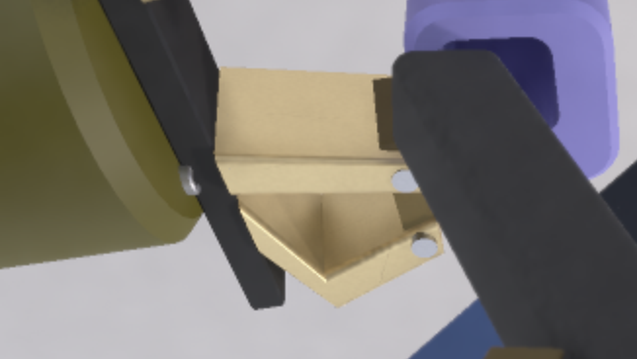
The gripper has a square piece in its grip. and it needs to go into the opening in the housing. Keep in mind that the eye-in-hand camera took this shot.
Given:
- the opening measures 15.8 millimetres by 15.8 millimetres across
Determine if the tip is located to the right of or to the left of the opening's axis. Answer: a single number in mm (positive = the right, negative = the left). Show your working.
Tip at [447, 102], opening at [500, 89]
Gap along the axis ≈ 3.2 mm
Pushed straight in, it lands at [448, 89]
Its miss has a component of 52.5 px to the left
Scale that way ≈ 7.27 px/mm
Offset = 52.5 / 7.27 = 7.2 mm
Answer: -7.2

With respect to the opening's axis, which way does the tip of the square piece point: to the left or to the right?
left

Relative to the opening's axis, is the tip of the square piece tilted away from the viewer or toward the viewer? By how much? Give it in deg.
away, 8 degrees

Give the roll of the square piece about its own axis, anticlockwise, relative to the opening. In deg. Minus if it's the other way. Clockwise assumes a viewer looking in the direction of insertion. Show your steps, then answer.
Across its tip, its midline runs from [392, 105] to [500, 100]
Matched to the opening, that would run from [393, 116] to [500, 90]
So it's rolled about 12° clockwise
Answer: -12
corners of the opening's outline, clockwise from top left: [433, 41], [550, 35], [561, 132], [454, 138]
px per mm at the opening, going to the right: 7.2
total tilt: 20 degrees
